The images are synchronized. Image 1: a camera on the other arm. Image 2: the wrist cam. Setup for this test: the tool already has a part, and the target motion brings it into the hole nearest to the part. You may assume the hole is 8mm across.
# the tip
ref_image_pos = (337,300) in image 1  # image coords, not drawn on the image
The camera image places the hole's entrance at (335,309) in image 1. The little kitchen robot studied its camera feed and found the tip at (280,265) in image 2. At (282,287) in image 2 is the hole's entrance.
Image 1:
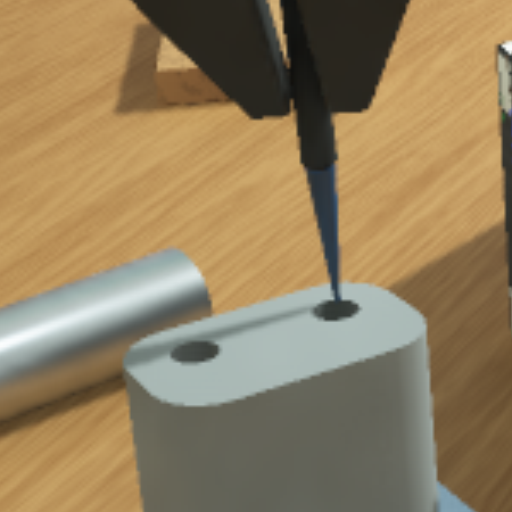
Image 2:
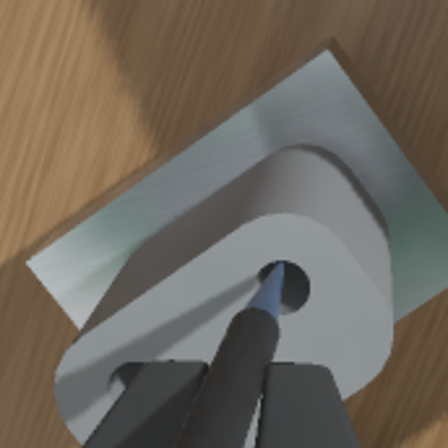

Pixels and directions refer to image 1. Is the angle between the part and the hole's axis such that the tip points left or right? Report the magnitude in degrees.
2° right
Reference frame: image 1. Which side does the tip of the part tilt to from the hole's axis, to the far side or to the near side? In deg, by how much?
2° to the near side
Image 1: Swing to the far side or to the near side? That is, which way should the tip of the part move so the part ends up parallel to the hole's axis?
Far side
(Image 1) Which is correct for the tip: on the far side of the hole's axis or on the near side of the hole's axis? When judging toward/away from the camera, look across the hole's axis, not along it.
Far side
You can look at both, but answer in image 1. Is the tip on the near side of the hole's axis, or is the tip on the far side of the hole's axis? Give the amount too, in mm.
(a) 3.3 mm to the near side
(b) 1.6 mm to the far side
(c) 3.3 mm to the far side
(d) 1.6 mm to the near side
c
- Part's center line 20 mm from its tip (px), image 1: (323,189)
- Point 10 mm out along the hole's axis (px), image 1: (330,255)
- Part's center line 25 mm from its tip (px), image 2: (254,332)
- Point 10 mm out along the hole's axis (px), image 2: (275,314)
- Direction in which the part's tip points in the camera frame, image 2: [0.03, -0.16, 0.99]
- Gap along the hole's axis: 0.2 mm
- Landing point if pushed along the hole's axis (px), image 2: (280,264)
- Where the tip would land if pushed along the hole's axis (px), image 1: (337,301)
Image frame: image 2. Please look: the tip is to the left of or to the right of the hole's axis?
Left
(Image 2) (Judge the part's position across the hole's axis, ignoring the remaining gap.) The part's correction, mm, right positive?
0.9 mm
